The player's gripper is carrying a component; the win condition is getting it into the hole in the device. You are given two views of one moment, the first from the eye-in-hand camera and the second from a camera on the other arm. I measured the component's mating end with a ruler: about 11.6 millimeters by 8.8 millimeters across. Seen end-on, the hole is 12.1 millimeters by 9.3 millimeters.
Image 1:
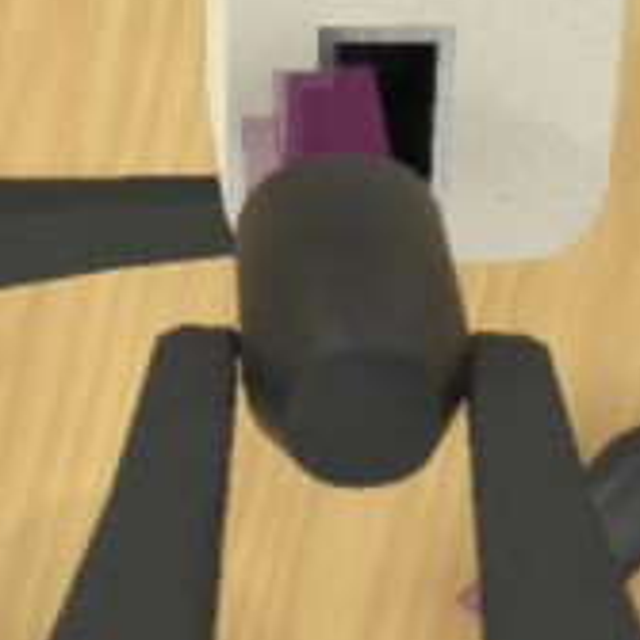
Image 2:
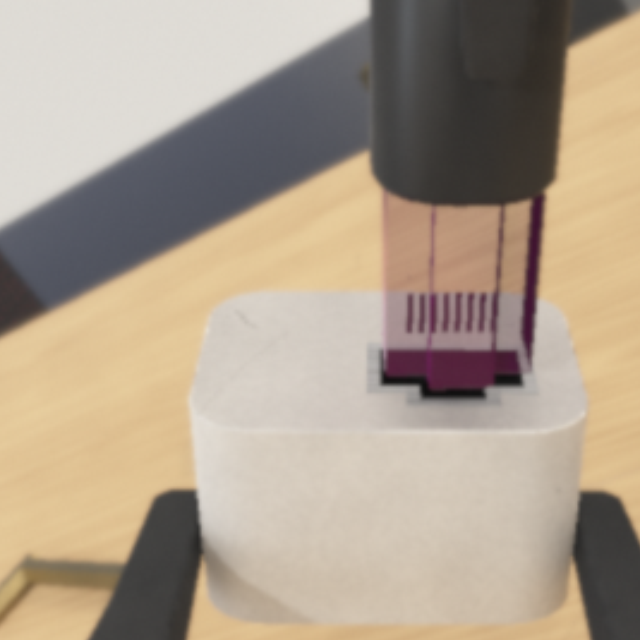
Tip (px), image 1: [324, 145]
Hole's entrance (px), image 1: [384, 123]
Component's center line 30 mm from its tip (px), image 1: [358, 376]
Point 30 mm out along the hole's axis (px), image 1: [450, 343]
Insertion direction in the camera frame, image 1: [-0.13, -0.55, 0.82]
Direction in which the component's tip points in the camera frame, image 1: [-0.09, -0.55, 0.83]
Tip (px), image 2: [454, 356]
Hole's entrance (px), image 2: [450, 367]
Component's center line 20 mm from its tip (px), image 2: [465, 106]
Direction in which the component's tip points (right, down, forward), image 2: [-0.01, 0.78, 0.62]
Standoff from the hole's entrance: 3.3 mm
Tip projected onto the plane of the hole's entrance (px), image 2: [453, 392]
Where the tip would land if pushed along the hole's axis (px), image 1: [319, 125]

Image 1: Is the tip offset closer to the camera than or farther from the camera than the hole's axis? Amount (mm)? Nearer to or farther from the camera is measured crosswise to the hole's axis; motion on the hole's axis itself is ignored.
Closer, 1.1 mm

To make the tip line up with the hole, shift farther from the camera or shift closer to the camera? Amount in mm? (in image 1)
Farther, 1.1 mm

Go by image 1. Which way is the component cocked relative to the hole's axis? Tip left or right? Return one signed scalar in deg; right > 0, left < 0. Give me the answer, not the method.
2

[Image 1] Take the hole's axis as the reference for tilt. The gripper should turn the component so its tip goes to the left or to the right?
So the tip goes to the left.

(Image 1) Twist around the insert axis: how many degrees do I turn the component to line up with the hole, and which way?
3°, clockwise

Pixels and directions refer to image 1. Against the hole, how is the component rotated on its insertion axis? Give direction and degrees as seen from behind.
Anticlockwise 3°
